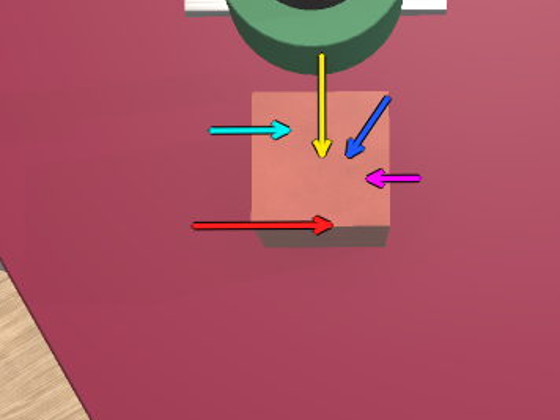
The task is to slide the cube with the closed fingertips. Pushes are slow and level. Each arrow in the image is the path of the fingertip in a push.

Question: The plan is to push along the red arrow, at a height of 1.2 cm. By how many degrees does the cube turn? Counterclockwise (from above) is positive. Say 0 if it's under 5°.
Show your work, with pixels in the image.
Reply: The push goes from [194, 226] to [328, 225].
In the image, it goes mostly right.
The center of mass is at [322, 174]. Projected to the push's height, it's at [324, 183].
The push's line passes below the center of mass.
Pushing right, below the center of mass, turns it counterclockwise.
Answer: 47
